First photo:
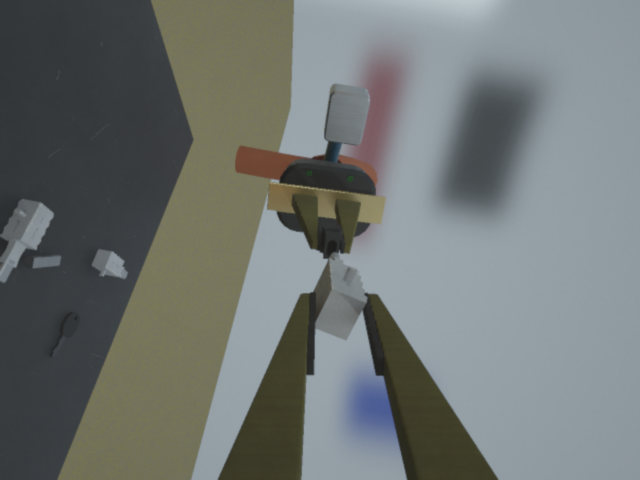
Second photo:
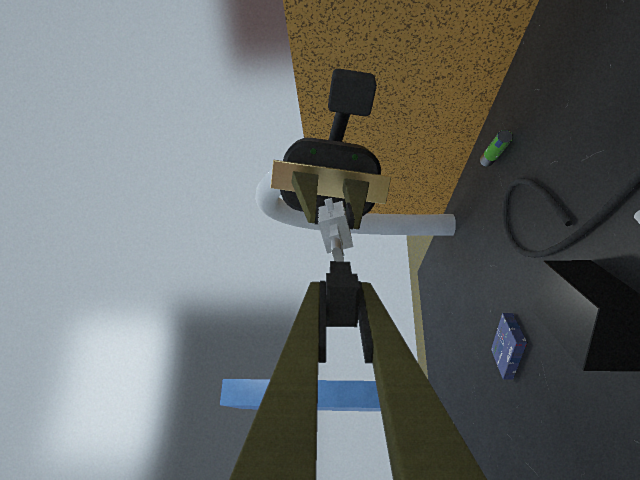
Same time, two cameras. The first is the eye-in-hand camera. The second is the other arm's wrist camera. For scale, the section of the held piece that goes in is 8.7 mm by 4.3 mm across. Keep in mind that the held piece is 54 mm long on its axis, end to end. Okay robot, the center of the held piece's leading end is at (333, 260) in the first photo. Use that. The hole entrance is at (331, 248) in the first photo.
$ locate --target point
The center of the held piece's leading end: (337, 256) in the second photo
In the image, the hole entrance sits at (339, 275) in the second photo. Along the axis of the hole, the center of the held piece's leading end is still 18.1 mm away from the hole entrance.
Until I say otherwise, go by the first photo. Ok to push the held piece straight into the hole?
No. Roll the held piece 16° anticlockwise, as seen from its back end. Then push it straight in.
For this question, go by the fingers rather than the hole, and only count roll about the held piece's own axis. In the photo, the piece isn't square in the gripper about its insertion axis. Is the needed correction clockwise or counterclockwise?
Counterclockwise
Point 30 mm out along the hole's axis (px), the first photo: (334, 270)
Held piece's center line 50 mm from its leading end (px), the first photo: (338, 309)
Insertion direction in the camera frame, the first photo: [0.00, -0.29, 0.96]
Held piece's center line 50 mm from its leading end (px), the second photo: (334, 219)
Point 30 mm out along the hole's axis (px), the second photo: (336, 245)
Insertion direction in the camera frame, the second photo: [-0.01, 0.36, -0.93]
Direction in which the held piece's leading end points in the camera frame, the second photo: [-0.01, 0.36, -0.93]
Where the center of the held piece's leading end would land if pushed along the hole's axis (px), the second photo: (339, 275)
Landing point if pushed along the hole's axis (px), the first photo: (331, 248)
